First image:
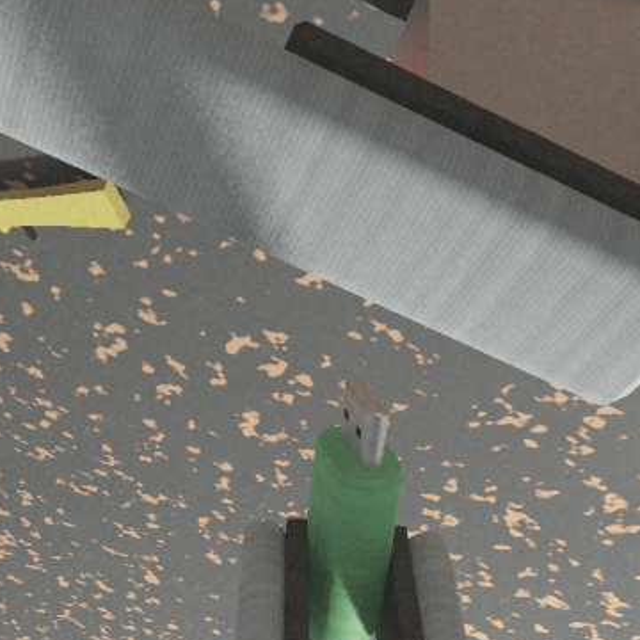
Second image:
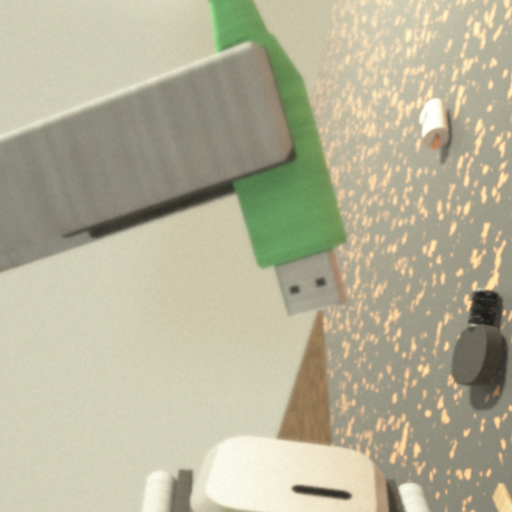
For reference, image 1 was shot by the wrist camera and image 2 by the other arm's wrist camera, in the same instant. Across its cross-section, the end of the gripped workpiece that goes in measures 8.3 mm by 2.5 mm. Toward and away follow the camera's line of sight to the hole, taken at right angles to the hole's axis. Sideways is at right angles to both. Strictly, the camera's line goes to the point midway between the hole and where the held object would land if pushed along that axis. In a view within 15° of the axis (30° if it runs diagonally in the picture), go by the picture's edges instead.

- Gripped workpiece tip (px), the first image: (367, 394)
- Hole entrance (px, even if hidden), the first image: (465, 183)
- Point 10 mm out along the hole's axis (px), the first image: (423, 262)
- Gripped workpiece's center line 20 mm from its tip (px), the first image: (346, 549)
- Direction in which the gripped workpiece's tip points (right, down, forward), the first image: [0.07, -0.87, -0.49]
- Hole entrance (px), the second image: (321, 492)
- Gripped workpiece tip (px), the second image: (318, 309)
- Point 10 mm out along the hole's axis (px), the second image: (330, 427)
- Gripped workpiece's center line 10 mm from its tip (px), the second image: (296, 233)
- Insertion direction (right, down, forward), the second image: [-0.06, 0.92, 0.38]
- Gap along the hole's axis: 26.3 mm
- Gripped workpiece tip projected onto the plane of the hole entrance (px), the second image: (297, 488)
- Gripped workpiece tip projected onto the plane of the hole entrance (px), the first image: (466, 210)
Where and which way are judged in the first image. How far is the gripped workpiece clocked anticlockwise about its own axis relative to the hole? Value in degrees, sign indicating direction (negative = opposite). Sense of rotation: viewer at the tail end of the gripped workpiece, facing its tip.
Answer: -18
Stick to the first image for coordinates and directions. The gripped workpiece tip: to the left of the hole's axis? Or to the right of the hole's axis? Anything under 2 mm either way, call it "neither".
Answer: neither
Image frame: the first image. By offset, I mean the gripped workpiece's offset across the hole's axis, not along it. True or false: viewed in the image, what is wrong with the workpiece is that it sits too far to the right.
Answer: True
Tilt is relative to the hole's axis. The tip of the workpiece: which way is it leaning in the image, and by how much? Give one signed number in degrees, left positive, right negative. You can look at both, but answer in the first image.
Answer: 18°
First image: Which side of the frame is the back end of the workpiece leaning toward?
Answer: Right
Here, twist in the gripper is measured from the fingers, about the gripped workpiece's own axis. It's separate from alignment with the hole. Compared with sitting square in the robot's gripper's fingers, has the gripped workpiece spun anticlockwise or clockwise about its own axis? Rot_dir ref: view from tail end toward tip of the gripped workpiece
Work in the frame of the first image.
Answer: Clockwise
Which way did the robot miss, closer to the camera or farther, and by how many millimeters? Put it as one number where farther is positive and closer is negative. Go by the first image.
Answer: -3.3 mm
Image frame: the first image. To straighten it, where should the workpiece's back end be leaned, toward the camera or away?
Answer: It should be leaned away from the camera.
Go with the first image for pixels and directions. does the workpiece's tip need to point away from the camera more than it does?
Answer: no
